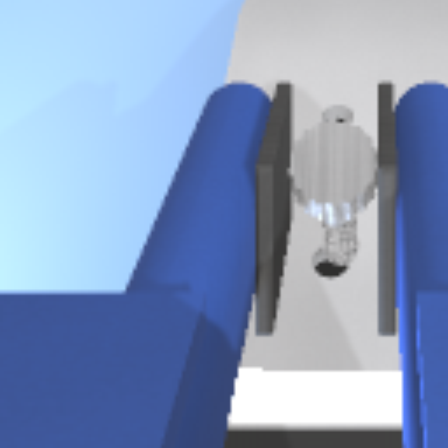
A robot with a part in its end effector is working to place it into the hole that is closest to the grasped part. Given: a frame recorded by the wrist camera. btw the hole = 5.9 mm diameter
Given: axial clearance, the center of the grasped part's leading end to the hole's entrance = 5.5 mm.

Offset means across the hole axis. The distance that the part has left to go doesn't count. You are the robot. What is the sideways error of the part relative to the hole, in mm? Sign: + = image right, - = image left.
+1.6 mm

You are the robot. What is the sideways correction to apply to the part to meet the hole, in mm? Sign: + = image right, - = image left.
-1.6 mm

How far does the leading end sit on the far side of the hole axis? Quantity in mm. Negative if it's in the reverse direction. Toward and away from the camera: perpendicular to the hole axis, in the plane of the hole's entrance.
-2.9

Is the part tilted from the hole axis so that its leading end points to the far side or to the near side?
far side

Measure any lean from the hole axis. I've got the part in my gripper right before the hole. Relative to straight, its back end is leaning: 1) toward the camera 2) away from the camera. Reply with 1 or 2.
1

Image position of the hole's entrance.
(330, 260)

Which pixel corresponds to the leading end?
(341, 248)

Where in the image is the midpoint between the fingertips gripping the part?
(335, 150)

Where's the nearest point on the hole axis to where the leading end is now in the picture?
(330, 232)

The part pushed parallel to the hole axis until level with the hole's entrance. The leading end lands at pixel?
(342, 276)
